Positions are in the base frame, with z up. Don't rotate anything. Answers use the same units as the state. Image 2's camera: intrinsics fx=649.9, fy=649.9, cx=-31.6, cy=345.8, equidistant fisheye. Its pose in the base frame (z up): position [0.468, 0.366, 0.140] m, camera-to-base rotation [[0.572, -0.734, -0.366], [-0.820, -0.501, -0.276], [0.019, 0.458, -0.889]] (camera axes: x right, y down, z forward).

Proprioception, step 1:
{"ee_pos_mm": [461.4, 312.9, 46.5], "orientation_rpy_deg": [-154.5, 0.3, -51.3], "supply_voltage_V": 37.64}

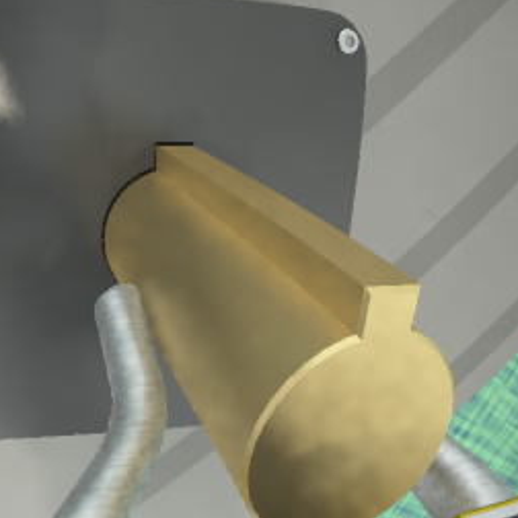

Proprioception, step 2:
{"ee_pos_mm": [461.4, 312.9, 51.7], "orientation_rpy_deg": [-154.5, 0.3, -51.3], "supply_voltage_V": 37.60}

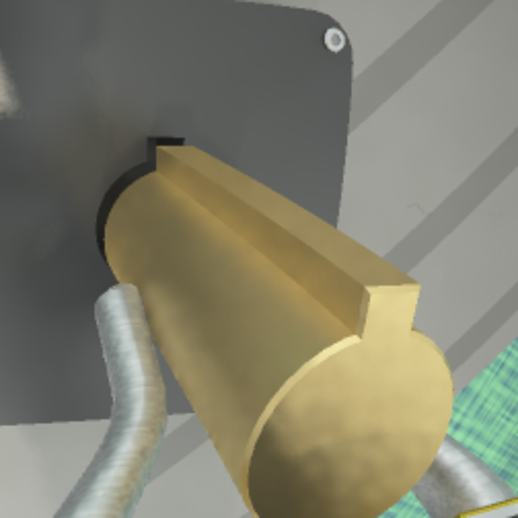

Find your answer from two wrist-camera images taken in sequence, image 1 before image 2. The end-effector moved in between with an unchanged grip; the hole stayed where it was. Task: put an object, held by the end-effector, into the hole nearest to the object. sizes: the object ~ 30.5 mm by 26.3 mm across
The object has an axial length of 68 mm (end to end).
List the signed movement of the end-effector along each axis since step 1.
[0.0, 0.0, 5.2]

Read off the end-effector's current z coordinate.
51.7 mm

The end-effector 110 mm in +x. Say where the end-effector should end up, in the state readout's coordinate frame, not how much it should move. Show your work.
Now at [461.4, 312.9, 51.7]
Move by [110.0, 0.0, 0.0]
x: 461.4 + 110.0 = 571.4
y: 312.9 + 0.0 = 312.9
z: 51.7 + 0.0 = 51.7
=> [571.4, 312.9, 51.7]
